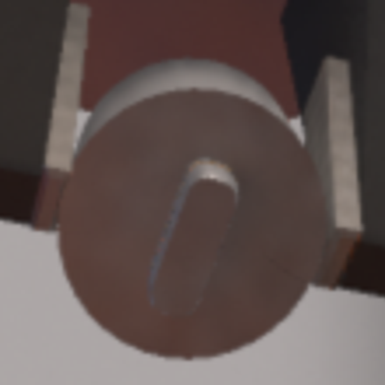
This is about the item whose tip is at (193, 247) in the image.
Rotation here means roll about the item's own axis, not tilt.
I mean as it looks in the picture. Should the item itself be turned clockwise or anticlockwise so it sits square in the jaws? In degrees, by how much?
7.2° anticlockwise
